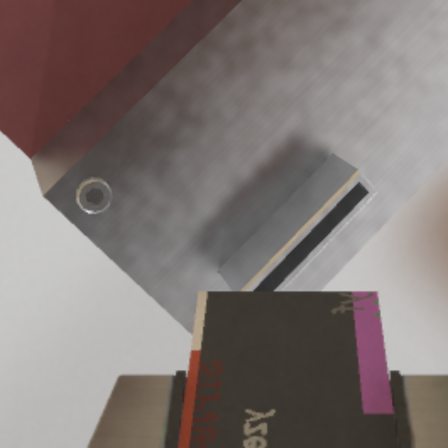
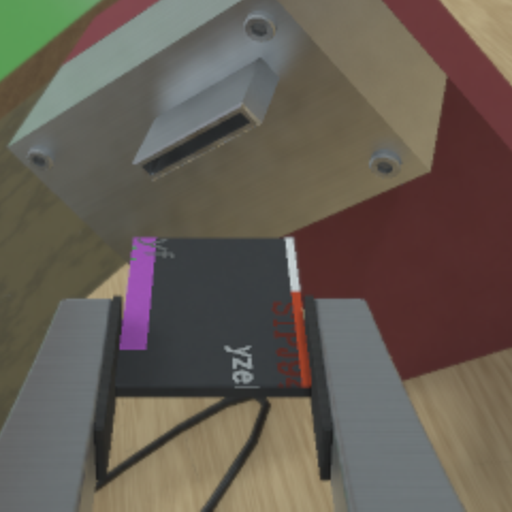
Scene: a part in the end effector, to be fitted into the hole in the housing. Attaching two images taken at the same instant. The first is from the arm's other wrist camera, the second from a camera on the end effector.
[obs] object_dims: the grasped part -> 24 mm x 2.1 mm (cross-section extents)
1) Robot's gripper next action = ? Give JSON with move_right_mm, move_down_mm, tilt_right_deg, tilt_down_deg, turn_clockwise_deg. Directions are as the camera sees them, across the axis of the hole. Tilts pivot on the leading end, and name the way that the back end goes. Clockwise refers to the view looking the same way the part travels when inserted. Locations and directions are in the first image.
{"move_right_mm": 9.5, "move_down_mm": -0.7, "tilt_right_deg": 16, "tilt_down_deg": -14, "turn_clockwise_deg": -41}
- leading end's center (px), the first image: (288, 297)
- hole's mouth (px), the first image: (309, 243)
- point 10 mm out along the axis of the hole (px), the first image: (329, 262)
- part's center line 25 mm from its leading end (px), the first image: (288, 418)
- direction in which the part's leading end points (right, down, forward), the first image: [0.00, -0.35, 0.94]
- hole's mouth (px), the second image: (194, 145)
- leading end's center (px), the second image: (213, 243)
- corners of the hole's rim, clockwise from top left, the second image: (141, 166), (240, 111), (250, 122), (150, 175)
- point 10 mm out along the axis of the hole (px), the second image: (175, 185)
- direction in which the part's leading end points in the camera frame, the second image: [0.00, -0.35, 0.94]
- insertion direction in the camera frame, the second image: [0.28, -0.54, 0.80]
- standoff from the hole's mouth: 0.021 m
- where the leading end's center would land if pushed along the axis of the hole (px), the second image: (248, 152)
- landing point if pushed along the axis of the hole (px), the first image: (249, 253)
